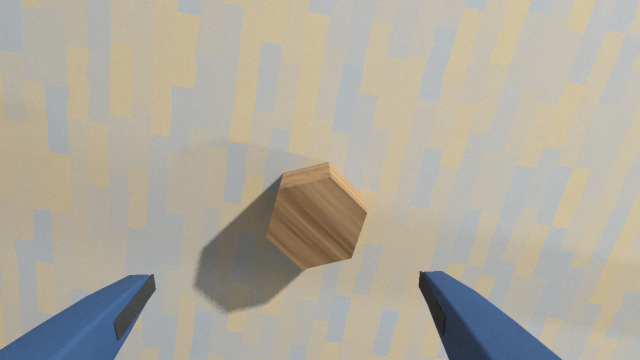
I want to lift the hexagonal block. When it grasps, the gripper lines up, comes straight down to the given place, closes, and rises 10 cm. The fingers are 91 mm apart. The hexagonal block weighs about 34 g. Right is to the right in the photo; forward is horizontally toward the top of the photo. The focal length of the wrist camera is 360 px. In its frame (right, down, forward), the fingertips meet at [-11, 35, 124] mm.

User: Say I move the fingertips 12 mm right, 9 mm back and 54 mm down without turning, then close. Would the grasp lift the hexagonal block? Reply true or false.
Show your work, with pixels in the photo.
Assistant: Open fingertips: [227, 236] and [411, 234]
Their height above the table: 37 mm
Way in: clear.
Between the pads: nothing. They close 6 mm short of it.
Answer: false

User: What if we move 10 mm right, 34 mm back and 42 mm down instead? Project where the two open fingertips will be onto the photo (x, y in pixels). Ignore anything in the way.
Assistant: [221, 293] and [409, 291]

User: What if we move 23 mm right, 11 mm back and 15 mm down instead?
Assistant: [232, 284] and [463, 281]
